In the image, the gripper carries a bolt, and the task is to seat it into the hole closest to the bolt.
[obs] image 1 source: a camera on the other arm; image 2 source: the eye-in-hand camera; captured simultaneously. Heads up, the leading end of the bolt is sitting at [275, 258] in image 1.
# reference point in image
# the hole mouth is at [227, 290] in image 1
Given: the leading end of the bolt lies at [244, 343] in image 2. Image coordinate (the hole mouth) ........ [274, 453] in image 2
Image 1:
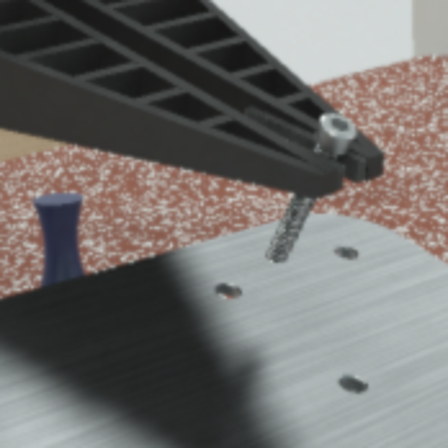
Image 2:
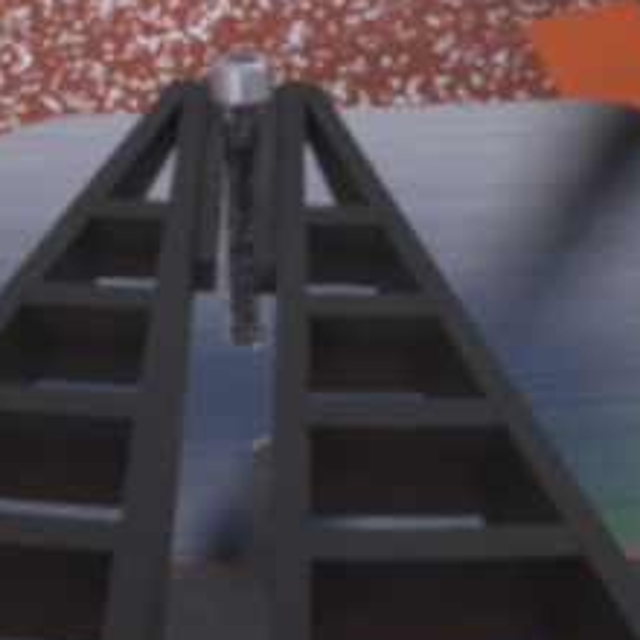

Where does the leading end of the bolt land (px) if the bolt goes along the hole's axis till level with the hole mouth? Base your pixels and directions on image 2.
[249, 410]
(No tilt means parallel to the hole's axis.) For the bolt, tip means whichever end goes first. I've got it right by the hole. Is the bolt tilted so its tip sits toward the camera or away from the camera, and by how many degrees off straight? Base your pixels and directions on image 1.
Tip away from the camera, 11.2°
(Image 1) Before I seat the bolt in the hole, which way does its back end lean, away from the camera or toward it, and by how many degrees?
Toward the camera, by 11.2 degrees.
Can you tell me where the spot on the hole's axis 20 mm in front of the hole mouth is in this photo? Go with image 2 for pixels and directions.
[265, 307]
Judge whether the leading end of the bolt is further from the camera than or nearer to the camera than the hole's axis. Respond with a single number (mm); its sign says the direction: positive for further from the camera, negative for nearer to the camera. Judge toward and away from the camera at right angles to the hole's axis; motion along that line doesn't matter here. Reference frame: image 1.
-2.3
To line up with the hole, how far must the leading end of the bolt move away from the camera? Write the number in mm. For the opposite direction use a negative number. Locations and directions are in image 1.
+2.3
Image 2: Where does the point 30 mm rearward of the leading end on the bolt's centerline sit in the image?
[241, 66]
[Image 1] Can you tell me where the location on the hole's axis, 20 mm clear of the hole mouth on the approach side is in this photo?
[248, 192]
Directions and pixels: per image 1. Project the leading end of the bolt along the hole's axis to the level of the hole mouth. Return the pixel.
[264, 305]
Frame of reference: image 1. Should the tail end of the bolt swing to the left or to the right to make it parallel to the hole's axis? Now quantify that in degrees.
Left, 9.8 degrees
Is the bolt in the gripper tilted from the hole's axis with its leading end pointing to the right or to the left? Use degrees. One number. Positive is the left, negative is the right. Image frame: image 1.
+9.8
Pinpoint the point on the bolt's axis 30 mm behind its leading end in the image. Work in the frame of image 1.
[338, 128]
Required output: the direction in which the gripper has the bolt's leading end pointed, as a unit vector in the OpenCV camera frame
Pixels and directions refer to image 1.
[-0.33, 0.74, 0.59]
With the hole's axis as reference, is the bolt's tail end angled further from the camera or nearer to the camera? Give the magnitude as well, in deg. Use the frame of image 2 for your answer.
Further, 14.5 degrees
